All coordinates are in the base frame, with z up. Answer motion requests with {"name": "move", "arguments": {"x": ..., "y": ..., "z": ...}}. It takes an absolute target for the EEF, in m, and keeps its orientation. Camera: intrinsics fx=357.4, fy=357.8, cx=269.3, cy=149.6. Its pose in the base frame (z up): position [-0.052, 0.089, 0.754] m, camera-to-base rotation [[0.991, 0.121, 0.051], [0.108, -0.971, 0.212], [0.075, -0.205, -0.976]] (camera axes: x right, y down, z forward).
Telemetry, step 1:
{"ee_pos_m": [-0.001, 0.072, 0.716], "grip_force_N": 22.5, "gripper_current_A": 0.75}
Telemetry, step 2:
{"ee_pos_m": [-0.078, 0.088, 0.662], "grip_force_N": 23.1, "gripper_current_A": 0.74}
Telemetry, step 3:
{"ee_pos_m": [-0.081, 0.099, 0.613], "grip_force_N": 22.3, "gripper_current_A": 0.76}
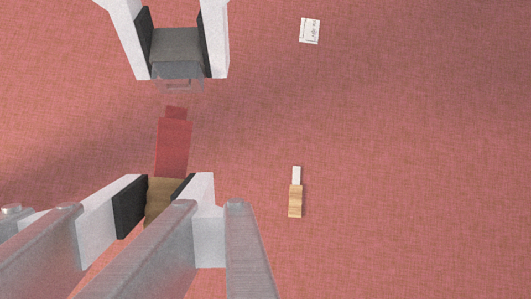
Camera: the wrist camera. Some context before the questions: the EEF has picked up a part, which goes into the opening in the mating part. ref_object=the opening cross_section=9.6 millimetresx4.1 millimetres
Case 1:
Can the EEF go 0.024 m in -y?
{"name": "move", "arguments": {"x": -0.081, "y": 0.075, "z": 0.613}}
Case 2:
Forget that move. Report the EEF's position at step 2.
[-0.078, 0.088, 0.662]
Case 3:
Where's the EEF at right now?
[-0.081, 0.099, 0.613]
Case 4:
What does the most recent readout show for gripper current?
0.76 A
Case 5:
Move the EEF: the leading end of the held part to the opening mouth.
{"name": "move", "arguments": {"x": -0.083, "y": 0.109, "z": 0.610}}
